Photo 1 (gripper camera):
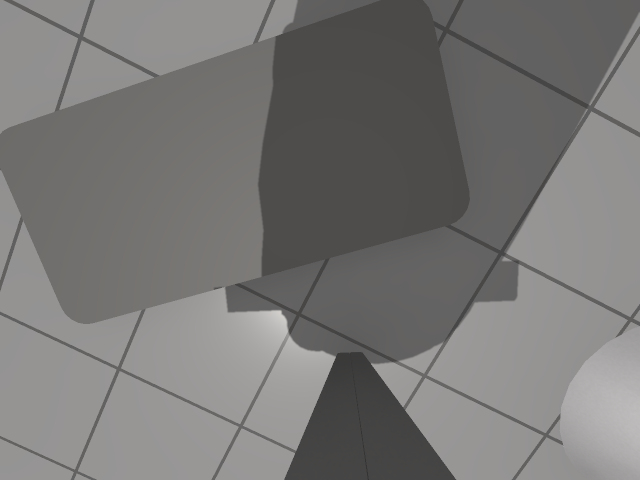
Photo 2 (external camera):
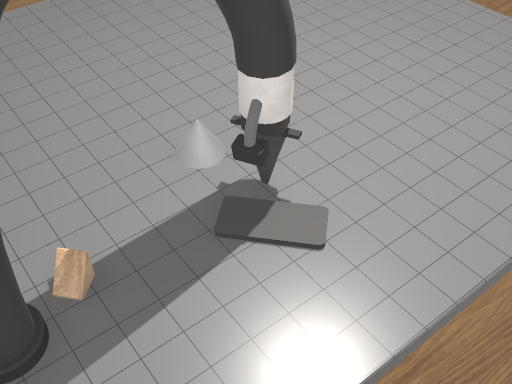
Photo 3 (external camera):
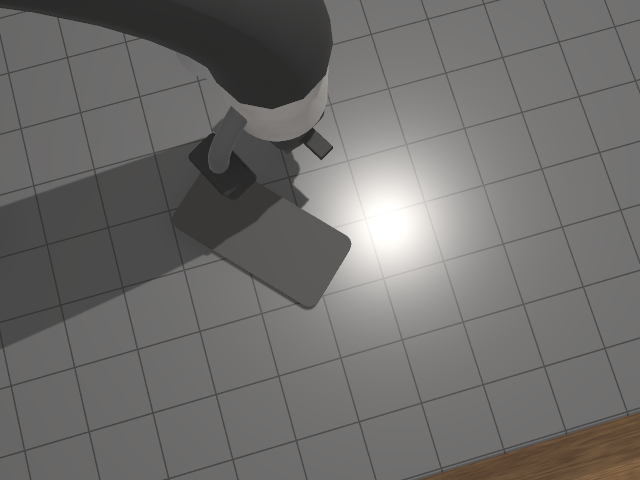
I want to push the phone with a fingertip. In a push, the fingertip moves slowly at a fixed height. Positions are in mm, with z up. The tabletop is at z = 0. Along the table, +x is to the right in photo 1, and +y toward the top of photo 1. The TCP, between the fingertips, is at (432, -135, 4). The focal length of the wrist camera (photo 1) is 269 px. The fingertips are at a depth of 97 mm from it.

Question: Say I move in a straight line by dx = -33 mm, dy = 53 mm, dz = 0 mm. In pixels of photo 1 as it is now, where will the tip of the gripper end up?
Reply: (254, 209)

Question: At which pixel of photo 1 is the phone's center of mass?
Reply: (233, 177)

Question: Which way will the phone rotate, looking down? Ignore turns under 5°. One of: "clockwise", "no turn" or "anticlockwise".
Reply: no turn
